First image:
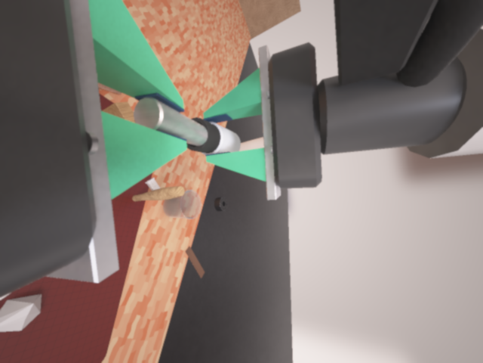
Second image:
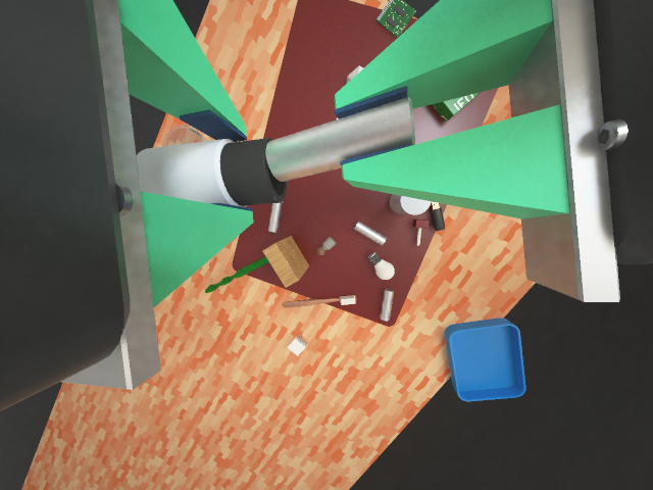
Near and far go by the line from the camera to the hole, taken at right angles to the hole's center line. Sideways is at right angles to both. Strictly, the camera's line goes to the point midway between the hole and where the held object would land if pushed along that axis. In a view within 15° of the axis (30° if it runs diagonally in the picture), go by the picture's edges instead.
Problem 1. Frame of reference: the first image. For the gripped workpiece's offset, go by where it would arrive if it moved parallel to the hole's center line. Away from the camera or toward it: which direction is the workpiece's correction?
Away from the camera.
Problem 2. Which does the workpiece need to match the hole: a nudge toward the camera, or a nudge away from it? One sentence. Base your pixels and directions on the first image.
It needs a nudge away from the camera.
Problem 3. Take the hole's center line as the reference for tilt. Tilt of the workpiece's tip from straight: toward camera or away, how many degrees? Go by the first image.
Away, 13°
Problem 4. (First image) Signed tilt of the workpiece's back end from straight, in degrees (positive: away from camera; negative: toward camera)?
-13°
